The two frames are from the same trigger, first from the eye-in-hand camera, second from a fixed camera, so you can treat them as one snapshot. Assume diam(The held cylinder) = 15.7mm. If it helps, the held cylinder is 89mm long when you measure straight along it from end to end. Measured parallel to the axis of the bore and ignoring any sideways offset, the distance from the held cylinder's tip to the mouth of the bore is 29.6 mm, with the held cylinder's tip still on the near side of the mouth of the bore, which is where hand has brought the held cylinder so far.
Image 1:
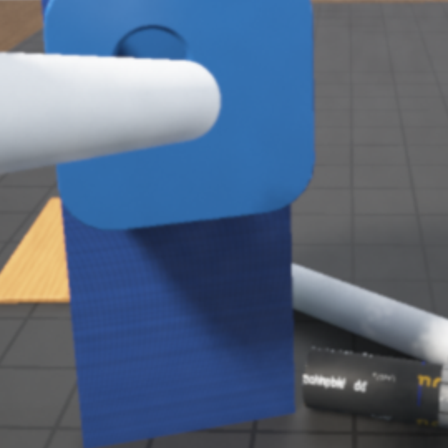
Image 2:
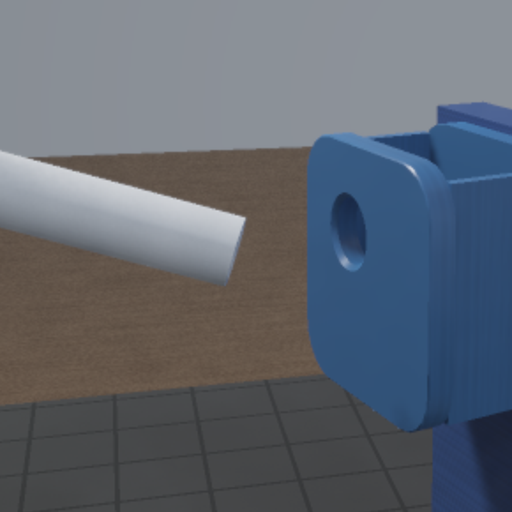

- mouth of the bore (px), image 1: [152, 65]
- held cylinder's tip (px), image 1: [182, 101]
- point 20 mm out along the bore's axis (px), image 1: [159, 89]
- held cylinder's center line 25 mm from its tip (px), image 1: [124, 105]
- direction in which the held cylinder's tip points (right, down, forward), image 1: [0.25, 0.02, 0.97]
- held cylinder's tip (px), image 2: [235, 252]
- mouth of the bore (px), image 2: [348, 231]
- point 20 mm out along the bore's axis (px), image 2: [269, 243]
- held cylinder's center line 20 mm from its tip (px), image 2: [145, 228]
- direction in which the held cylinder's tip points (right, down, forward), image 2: [0.95, 0.28, 0.14]
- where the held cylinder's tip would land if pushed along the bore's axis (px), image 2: [355, 234]
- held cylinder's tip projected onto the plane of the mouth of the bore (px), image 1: [169, 63]

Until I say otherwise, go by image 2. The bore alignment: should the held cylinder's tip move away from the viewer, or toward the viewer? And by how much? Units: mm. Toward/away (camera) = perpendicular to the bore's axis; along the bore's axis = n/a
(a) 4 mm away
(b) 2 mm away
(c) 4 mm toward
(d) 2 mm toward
a

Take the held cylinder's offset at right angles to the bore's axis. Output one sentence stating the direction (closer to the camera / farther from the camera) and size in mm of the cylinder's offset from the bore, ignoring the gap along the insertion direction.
The cylinder is 4 mm closer to the camera.

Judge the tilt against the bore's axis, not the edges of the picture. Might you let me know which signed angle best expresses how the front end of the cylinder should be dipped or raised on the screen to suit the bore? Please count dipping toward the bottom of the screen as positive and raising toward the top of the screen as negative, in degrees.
-23.5°

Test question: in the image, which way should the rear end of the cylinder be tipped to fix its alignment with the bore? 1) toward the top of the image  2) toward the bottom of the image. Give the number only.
2

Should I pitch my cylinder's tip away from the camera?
Yes.

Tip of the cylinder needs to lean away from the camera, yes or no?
Yes
